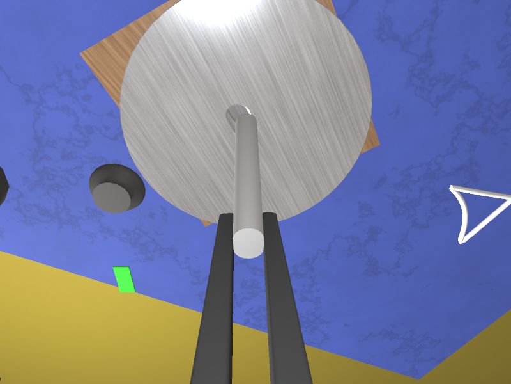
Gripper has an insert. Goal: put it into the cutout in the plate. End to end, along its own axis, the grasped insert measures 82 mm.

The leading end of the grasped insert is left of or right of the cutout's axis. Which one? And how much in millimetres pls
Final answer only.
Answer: right, 2.5 mm
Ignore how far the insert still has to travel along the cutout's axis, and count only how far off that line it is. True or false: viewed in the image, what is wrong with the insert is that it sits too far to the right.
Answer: True
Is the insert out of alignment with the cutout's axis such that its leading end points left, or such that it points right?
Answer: right
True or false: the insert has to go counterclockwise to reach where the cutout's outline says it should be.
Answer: True.
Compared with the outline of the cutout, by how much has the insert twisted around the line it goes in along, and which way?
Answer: Clockwise, 26°.
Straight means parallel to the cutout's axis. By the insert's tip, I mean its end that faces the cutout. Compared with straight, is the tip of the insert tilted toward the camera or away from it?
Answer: The tip is tilted 11° toward the camera.
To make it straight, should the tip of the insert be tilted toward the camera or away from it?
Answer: The tip should be tilted 11° away from the camera.
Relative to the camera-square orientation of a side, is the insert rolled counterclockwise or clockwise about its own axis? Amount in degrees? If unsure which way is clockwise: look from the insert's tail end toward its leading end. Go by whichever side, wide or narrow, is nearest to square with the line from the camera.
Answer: 0°
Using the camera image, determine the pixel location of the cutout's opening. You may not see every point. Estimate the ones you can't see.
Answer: (240, 120)
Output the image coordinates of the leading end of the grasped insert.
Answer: (246, 127)
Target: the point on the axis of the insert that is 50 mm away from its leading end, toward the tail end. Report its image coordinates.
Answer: (247, 187)
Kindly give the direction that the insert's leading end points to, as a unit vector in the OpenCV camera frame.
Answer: [-0.03, -0.67, 0.74]
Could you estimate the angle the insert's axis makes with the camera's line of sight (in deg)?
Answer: 32°
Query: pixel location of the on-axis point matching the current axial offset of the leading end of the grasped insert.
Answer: (241, 128)
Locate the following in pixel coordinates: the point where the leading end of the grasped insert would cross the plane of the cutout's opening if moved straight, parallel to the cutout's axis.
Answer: (244, 119)
